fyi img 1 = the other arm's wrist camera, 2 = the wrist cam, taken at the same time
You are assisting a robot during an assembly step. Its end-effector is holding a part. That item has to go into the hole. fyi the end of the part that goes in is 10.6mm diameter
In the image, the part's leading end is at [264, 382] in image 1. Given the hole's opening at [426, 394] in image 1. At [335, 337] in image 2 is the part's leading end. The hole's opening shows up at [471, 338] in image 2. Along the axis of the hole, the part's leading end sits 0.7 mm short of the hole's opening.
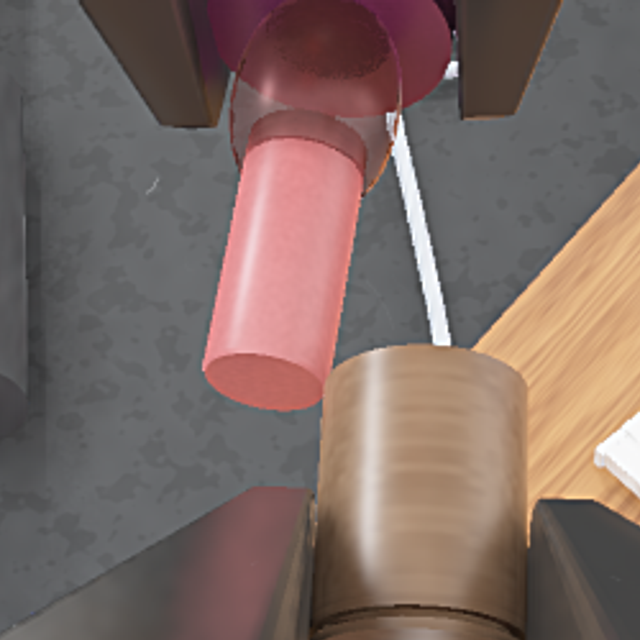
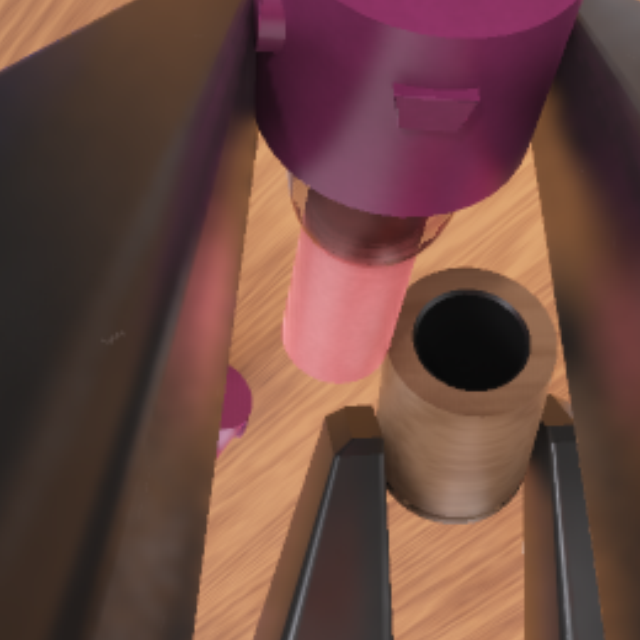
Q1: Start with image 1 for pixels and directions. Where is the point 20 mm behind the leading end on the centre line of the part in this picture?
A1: [302, 179]

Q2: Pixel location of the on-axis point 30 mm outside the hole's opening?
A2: [436, 91]

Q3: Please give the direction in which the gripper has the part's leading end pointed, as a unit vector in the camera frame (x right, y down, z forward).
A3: [-0.15, 0.94, -0.31]

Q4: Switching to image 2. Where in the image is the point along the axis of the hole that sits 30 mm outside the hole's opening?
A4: [508, 144]

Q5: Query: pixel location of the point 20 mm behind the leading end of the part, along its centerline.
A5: [365, 215]

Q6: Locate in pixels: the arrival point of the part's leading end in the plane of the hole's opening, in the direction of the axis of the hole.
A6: [334, 341]

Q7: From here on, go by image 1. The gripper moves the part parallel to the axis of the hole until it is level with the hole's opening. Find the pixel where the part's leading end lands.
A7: [264, 389]

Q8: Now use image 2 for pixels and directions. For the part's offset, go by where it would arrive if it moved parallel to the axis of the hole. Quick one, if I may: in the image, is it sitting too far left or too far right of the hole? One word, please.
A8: left

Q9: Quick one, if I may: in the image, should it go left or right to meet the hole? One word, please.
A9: right

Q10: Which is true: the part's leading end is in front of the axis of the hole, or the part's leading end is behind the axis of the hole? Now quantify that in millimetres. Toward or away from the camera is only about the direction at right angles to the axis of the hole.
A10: in front, 2.4 mm

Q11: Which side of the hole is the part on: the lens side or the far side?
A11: the lens side

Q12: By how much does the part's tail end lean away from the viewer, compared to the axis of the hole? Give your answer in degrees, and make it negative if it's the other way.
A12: 1
